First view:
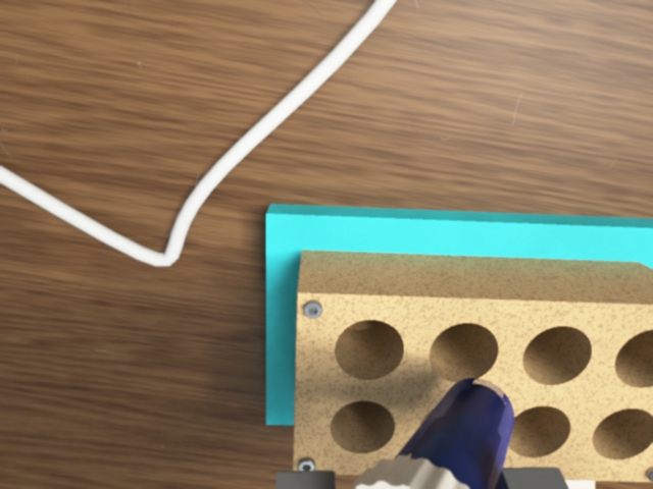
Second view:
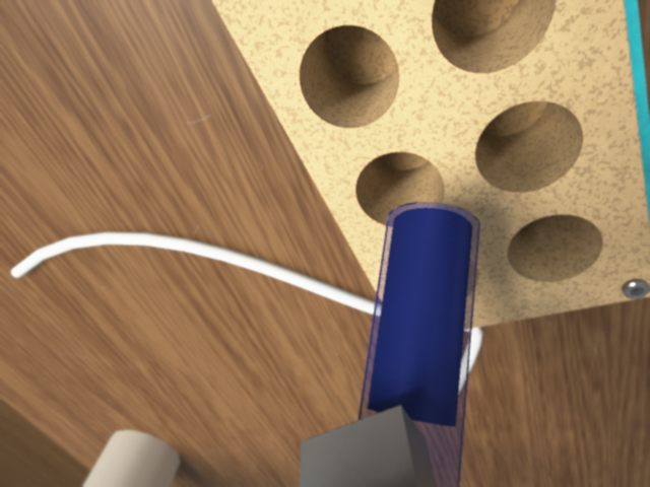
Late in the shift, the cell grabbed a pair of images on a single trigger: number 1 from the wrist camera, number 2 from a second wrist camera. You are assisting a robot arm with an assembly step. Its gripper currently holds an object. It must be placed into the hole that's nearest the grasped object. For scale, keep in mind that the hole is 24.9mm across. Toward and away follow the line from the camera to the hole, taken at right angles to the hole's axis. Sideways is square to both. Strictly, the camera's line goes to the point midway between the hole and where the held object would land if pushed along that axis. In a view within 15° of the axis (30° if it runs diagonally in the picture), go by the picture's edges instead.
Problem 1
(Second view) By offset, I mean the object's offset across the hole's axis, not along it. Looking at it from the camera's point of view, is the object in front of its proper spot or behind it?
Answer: front
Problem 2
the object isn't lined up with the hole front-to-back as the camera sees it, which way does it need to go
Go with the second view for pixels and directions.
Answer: back, away from the camera
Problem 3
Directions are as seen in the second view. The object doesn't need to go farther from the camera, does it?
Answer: Yes, it does.
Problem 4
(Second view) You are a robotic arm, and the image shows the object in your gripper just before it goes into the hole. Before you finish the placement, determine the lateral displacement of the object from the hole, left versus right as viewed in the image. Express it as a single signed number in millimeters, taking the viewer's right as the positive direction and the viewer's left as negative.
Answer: +9 mm
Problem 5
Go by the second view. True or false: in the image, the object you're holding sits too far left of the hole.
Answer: False
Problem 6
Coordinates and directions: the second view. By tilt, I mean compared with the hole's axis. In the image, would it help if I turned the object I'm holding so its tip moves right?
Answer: No
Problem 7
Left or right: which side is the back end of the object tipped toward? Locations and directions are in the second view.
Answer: Left
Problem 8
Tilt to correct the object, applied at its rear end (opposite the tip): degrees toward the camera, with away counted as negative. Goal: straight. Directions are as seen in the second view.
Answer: 34°
